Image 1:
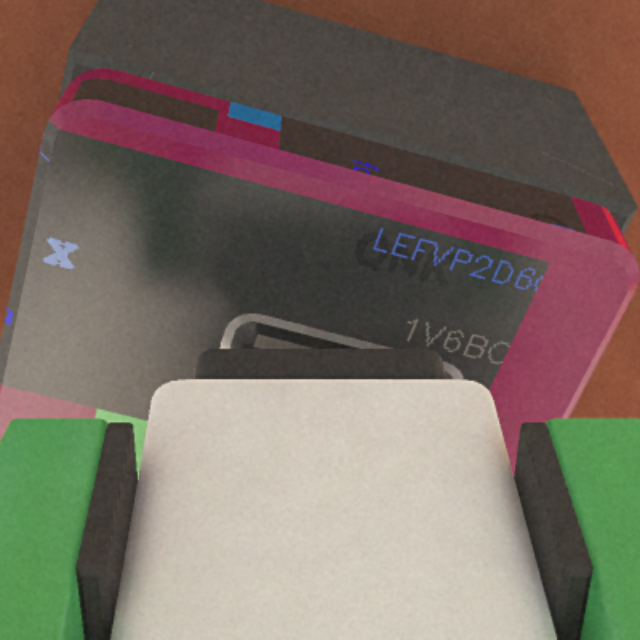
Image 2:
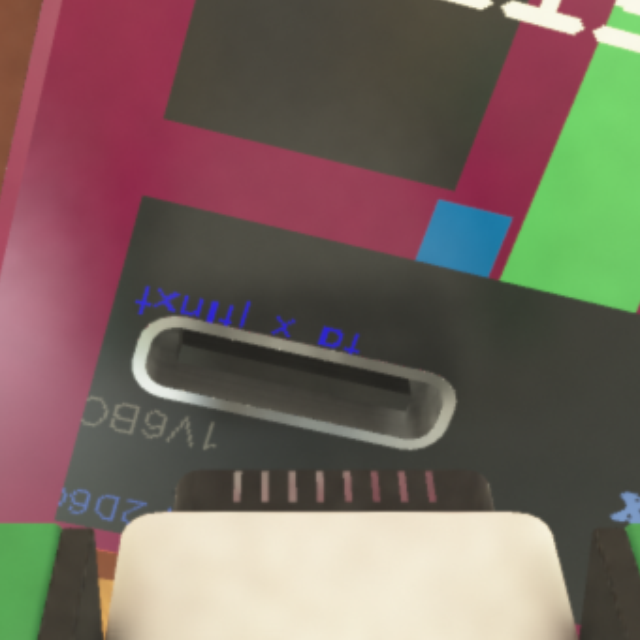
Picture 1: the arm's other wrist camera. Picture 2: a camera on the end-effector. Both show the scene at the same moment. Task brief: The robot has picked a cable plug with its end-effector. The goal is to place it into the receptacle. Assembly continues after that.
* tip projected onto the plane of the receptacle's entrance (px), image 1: (319, 325)
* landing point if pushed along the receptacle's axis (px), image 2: (327, 437)
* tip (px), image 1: (318, 370)
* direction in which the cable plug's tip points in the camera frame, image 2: [0.00, -0.45, 0.89]
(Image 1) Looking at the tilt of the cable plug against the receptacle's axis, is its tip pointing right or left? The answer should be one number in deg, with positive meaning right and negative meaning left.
-2
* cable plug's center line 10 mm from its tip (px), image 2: (336, 590)
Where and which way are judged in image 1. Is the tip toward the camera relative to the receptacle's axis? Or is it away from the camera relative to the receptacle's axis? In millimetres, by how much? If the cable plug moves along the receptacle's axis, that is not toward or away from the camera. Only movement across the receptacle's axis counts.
toward, 5.3 mm
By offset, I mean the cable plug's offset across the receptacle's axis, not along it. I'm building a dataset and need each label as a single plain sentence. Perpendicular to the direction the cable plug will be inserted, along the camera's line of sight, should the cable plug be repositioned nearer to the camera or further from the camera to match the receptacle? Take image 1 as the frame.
It should be repositioned further from the camera.
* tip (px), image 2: (332, 496)
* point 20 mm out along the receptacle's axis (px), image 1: (346, 508)
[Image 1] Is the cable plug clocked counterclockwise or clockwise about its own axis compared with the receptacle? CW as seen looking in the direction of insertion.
counterclockwise
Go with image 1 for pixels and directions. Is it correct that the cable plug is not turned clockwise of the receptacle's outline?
Yes
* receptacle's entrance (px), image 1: (342, 367)
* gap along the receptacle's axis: 7.3 mm
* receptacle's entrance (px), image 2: (296, 384)
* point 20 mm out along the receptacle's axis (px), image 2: (306, 561)
